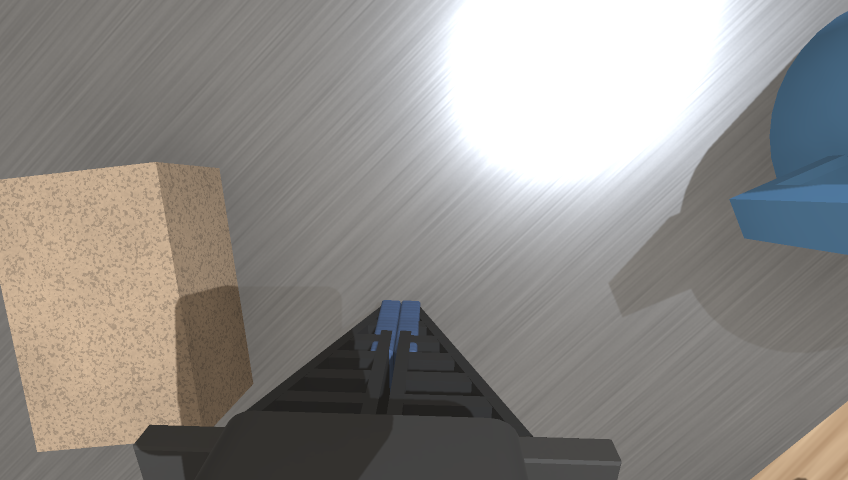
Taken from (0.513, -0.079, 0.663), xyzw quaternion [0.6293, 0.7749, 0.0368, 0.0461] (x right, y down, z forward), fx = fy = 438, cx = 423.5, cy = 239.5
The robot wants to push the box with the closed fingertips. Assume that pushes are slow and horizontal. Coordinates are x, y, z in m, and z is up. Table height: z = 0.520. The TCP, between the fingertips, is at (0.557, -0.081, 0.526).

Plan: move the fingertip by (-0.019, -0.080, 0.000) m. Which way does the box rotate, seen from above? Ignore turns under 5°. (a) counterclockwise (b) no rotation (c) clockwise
a

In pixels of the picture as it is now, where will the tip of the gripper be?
(167, 212)

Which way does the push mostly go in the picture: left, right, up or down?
left

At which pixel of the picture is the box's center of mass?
(136, 298)

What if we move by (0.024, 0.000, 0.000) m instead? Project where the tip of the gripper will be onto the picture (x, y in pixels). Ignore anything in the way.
(386, 389)
